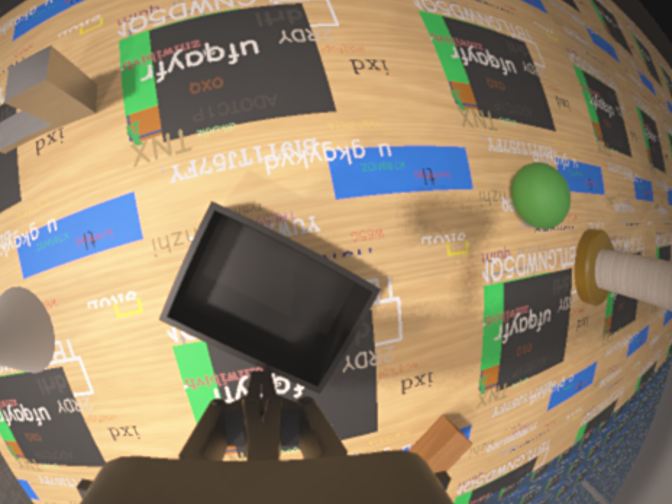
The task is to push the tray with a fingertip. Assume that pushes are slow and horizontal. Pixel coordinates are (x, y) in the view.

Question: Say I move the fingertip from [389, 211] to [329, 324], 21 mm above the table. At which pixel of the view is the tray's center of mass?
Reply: [268, 295]

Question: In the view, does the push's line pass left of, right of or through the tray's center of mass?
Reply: Right of it

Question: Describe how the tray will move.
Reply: It slides, and turns clockwise by about 35° (seen from above).
